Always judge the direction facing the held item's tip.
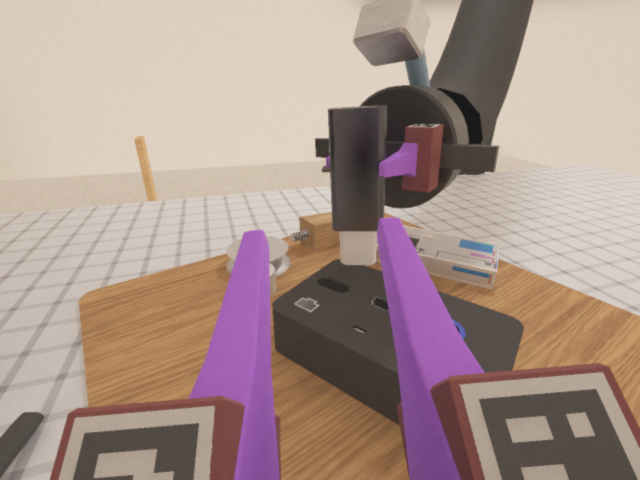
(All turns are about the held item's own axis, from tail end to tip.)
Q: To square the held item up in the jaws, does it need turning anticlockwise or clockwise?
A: Anticlockwise
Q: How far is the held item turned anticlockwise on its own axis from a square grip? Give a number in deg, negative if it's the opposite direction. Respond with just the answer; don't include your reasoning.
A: -29
